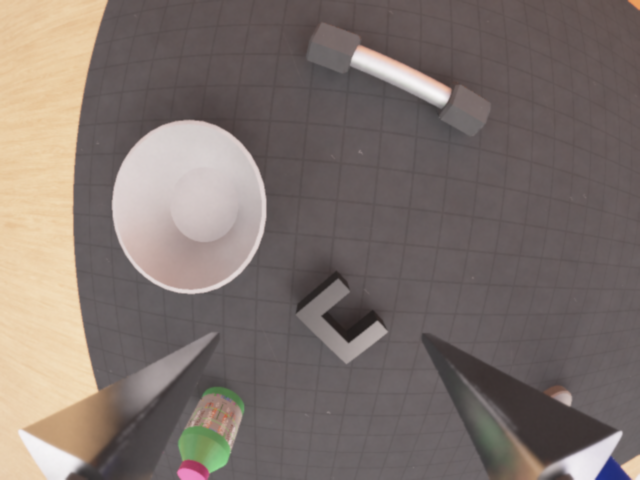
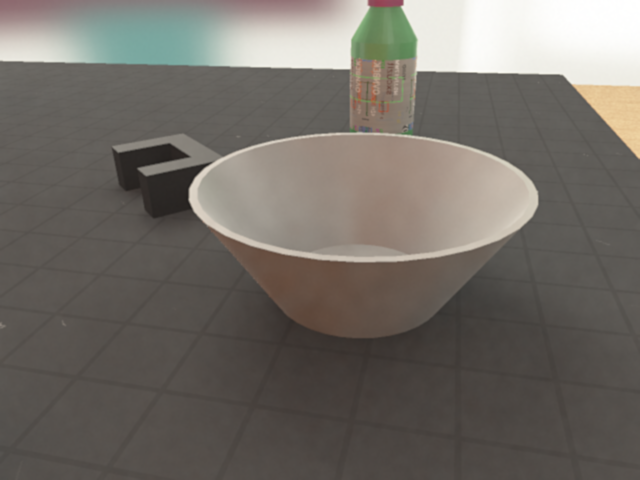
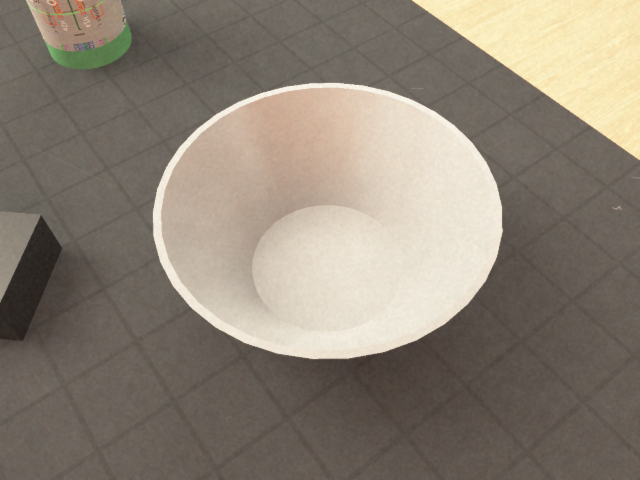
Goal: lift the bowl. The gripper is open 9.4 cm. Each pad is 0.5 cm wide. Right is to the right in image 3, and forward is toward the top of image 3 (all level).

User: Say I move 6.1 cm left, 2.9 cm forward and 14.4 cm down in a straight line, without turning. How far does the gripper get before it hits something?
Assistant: All the way
